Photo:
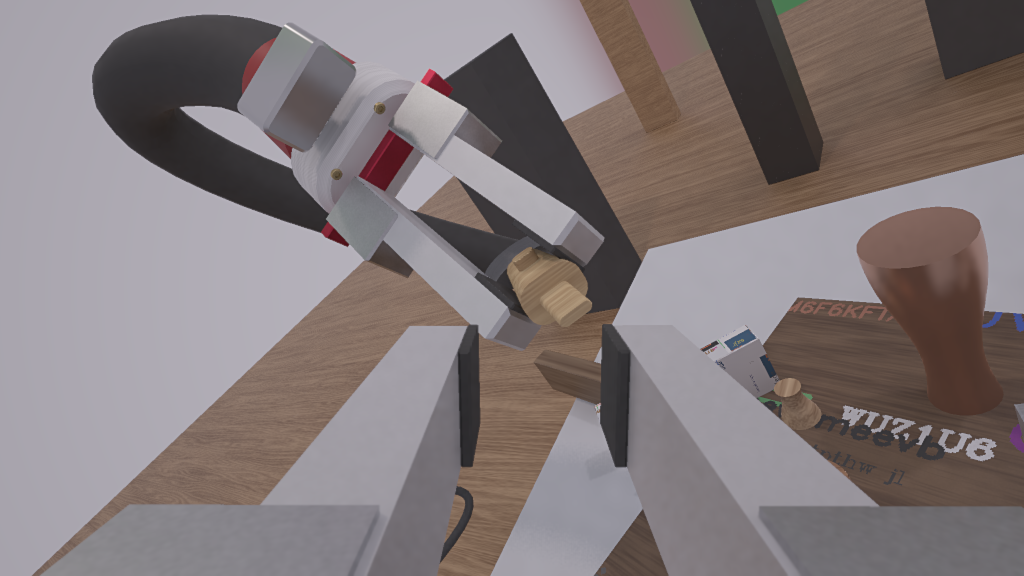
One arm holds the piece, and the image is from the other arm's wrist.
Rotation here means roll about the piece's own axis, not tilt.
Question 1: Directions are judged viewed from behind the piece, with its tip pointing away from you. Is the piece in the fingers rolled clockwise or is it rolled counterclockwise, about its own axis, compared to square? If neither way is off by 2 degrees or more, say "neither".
Counterclockwise

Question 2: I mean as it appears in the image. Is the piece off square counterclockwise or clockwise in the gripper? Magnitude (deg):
19.5 degrees clockwise

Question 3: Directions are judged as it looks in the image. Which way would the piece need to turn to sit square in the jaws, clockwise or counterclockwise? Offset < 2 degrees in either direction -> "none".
Counterclockwise

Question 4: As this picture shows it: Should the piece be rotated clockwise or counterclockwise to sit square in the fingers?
Counterclockwise
